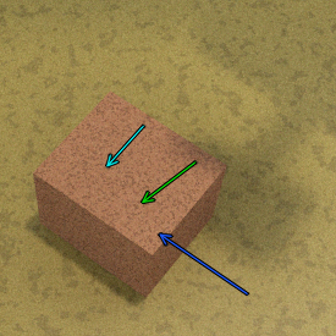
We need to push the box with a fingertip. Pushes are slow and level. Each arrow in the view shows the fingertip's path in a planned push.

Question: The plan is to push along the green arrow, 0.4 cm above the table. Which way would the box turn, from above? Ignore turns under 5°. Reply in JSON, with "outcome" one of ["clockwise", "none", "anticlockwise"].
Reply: {"outcome": "none"}
